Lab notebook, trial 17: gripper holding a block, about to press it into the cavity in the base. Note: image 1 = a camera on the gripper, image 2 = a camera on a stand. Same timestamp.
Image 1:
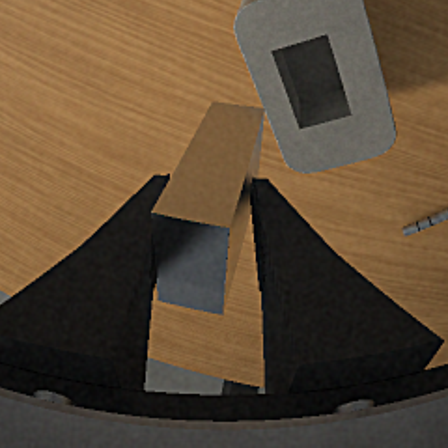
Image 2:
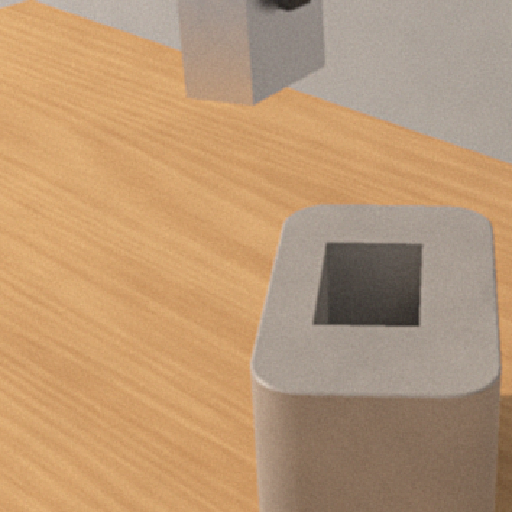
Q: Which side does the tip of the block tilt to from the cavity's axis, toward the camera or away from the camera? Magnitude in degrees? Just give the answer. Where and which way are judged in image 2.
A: 5° toward

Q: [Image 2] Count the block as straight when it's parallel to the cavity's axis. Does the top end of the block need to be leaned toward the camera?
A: Yes

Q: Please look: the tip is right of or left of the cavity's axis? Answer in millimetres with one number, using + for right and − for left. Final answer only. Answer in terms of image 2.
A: -20

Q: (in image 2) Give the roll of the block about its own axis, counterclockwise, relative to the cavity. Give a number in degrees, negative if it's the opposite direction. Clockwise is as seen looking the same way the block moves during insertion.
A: -23

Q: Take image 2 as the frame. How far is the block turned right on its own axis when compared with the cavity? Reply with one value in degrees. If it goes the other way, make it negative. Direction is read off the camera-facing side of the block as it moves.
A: -23

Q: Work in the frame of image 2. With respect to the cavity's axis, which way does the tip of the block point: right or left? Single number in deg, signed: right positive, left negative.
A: 1

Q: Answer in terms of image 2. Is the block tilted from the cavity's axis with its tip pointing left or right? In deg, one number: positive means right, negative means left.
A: 1

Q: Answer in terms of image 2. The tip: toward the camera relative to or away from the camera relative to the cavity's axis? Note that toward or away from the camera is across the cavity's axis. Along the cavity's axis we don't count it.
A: Away

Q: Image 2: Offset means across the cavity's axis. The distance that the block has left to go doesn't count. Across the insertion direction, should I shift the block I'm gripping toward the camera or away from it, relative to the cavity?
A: I should shift it toward the camera.

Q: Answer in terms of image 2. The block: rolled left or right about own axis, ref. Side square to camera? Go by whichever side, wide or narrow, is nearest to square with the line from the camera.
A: Left

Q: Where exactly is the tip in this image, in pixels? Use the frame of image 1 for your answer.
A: (235, 148)

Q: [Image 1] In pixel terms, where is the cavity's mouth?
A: (313, 84)

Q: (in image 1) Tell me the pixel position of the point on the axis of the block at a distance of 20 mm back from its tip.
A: (219, 193)

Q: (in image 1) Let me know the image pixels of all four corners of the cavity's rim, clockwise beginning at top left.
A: (271, 51), (327, 34), (351, 115), (299, 129)

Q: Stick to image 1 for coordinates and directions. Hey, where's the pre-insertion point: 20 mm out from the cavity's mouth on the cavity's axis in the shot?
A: (315, 116)

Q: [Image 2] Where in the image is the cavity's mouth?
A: (370, 282)

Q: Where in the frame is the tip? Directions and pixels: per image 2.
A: (258, 81)

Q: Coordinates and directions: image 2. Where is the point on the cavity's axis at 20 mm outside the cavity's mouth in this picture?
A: (369, 186)

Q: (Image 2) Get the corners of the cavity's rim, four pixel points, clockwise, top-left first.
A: (326, 241), (422, 243), (419, 327), (312, 325)

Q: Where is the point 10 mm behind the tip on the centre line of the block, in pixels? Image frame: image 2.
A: (254, 26)

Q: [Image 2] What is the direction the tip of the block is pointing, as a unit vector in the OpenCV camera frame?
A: [0.04, 0.89, 0.45]

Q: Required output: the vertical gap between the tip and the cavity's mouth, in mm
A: 37

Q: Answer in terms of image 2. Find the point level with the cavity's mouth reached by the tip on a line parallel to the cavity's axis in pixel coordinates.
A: (267, 263)

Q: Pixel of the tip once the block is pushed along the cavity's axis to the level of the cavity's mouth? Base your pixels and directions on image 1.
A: (250, 83)
